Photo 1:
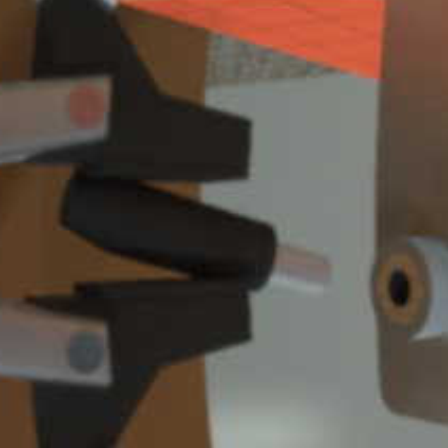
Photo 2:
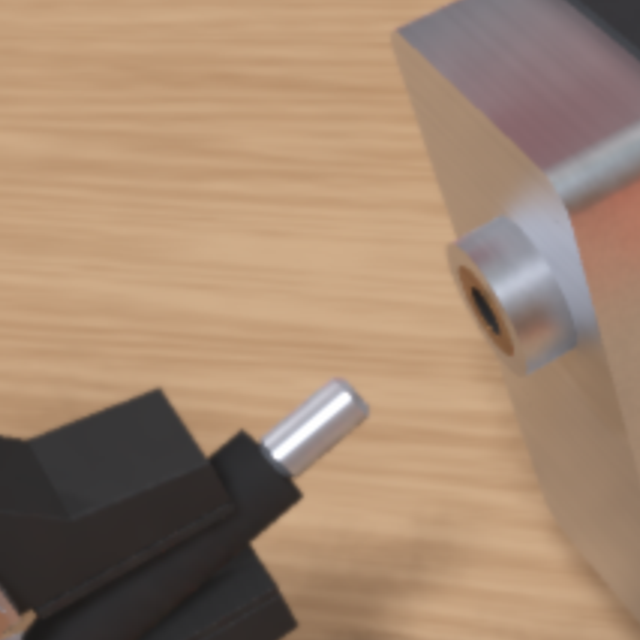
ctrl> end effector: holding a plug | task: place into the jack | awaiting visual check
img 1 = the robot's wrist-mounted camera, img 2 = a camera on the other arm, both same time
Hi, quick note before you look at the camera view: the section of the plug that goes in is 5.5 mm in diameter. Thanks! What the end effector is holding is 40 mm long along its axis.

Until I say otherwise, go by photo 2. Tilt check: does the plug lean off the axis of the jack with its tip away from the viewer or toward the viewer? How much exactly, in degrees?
9° toward
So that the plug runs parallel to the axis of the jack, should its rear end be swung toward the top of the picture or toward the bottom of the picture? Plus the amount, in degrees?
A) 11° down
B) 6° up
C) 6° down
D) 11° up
D
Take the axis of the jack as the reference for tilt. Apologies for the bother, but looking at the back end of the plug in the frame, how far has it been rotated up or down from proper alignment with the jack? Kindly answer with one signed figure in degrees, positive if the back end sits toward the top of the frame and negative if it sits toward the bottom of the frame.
-11°
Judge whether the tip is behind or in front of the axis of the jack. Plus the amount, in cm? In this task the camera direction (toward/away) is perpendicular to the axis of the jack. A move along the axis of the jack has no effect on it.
0.29 cm behind
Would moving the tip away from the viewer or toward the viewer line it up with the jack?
Toward
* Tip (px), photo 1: (324, 275)
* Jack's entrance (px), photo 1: (399, 288)
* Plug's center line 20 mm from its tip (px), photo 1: (203, 241)
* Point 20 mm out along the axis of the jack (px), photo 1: (292, 295)
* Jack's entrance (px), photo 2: (486, 310)
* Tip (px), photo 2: (357, 392)
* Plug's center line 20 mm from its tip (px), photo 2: (202, 522)
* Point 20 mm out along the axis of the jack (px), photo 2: (313, 405)
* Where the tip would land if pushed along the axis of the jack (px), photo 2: (485, 321)
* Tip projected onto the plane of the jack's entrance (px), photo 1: (405, 271)
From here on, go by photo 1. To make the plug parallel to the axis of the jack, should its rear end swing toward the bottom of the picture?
Yes
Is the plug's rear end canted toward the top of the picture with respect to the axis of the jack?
Yes
